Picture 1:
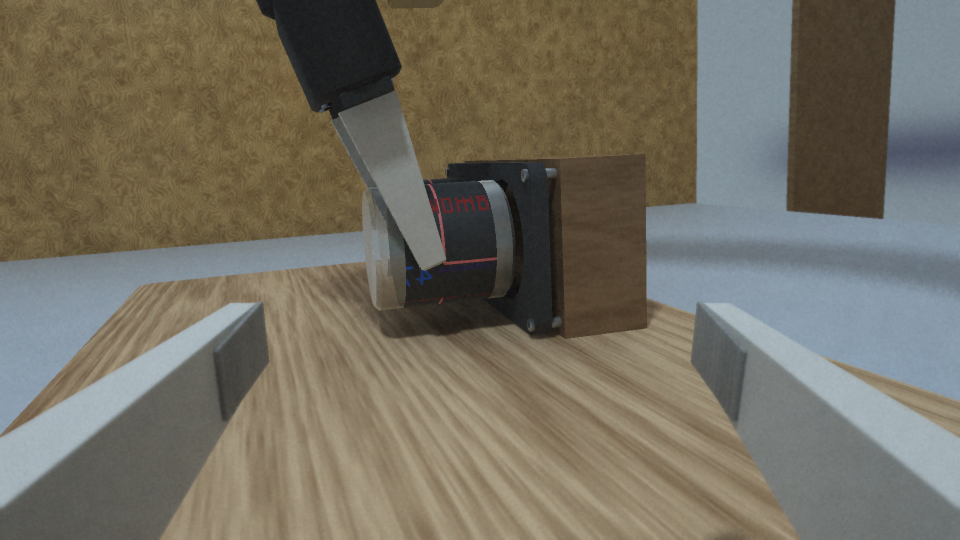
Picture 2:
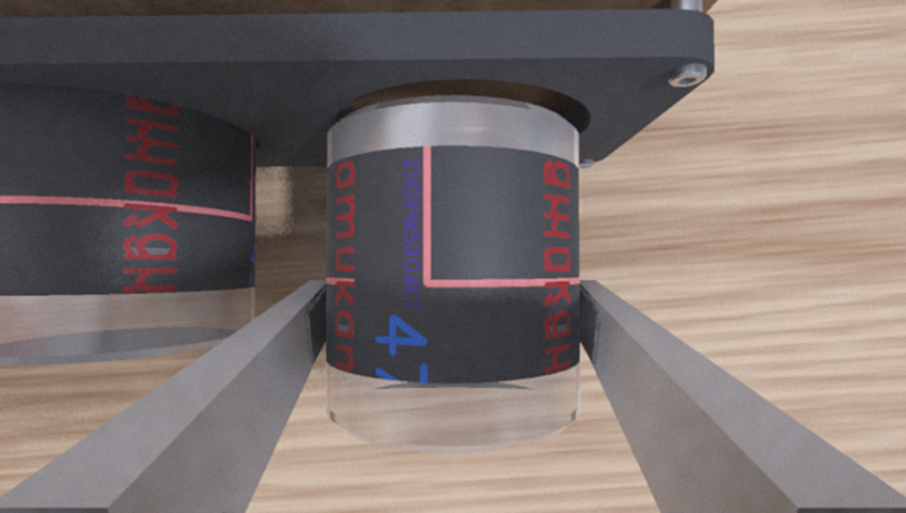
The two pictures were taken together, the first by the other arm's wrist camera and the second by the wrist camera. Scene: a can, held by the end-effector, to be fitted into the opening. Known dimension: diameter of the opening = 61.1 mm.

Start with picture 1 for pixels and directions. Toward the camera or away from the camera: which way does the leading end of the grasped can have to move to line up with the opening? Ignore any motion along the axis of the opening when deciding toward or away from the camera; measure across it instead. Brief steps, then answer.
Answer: Picture 1: leading end at (498, 238), opening at (504, 239)
Picture 2: leading end at (453, 137), opening at (462, 129)
Let g be the gap along the axis, d the offset away from picture 1's camera, and s the offset downward in picture 1
s ≈ -0.8 mm
In picture 1 it looks 2.7 mm out along the axis: 0.96 g + 0.29 d = 2.7
In picture 2 it looks -2.4 mm across the axis (right is positive): -0.99 d + 0.14 s = -2.4
Solving: g = 2.1 mm, d = 2.3 mm
Final answer: toward

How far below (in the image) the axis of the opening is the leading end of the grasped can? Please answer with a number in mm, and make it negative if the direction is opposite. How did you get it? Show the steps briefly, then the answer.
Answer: Leading end at (498, 238), opening at (504, 239)
Gap along the axis ≈ 2.1 mm
Pushed straight in, it lands at (502, 238)
Its miss has a component of 1.6 px up in the image
Scale that way ≈ 1.96 px/mm
Offset = 1.6 / 1.96 = 0.8 mm
Final answer: -0.8
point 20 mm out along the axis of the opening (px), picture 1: (465, 243)
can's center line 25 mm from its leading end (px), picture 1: (450, 242)
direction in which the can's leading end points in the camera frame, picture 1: [0.96, -0.09, 0.25]
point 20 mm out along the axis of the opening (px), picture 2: (462, 210)
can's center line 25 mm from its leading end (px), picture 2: (453, 238)
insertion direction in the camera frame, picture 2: [0.00, -1.00, 0.02]
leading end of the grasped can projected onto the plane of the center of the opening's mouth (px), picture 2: (453, 128)
